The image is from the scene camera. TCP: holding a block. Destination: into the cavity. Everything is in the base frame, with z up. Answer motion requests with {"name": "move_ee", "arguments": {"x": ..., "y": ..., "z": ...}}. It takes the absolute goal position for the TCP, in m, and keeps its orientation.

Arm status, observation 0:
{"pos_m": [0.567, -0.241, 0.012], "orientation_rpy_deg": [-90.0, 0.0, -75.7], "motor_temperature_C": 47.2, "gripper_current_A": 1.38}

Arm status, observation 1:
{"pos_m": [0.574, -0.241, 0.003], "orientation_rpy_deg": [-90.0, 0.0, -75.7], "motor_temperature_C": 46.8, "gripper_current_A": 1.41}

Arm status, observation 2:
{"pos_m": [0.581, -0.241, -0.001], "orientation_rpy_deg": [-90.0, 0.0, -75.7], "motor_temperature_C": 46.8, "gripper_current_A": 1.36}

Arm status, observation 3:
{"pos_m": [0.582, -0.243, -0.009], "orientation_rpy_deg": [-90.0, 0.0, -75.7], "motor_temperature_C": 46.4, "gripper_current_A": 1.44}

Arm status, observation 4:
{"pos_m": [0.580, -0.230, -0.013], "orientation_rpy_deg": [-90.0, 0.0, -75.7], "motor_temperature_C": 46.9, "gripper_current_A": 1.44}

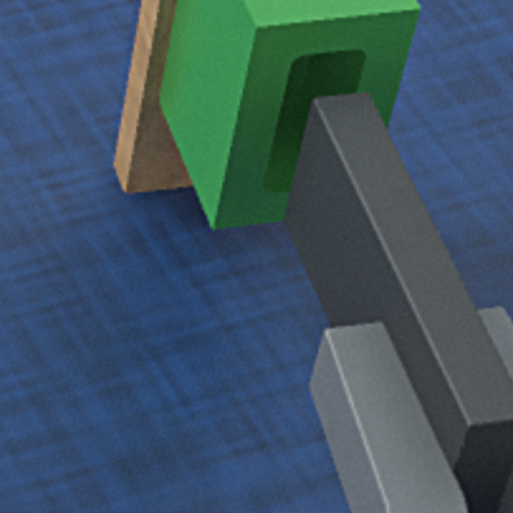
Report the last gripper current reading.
1.44 A
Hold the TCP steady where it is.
{"name": "move_ee", "arguments": {"x": 0.580, "y": -0.230, "z": -0.013}}
